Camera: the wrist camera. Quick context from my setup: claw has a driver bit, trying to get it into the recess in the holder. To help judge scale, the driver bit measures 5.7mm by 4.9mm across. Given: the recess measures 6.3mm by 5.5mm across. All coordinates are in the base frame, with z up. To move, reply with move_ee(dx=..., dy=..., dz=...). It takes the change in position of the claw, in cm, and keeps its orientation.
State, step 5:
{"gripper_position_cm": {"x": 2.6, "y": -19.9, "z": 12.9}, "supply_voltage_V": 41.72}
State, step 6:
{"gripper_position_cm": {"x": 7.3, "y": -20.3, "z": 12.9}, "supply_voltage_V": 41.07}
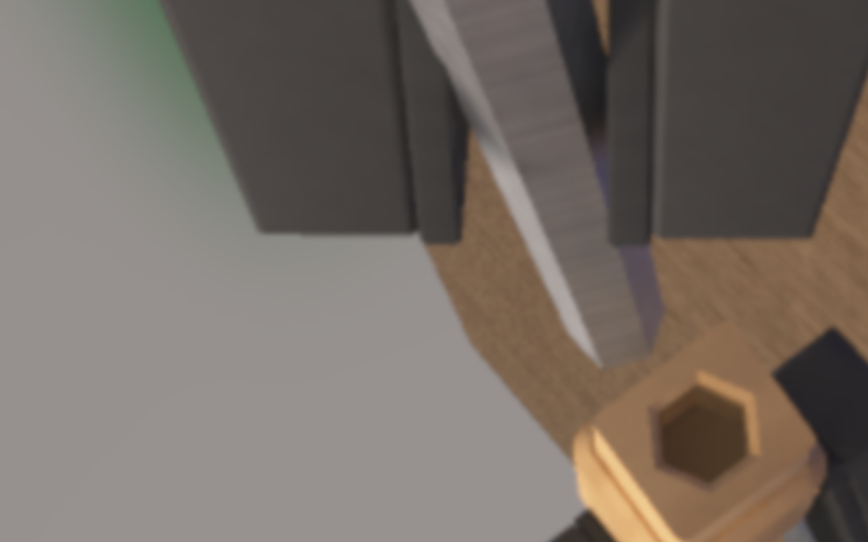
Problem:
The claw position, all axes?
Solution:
{"x": 7.3, "y": -20.3, "z": 12.9}

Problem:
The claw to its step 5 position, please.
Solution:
move_ee(dx=-4.7, dy=0.4, dz=0.0)
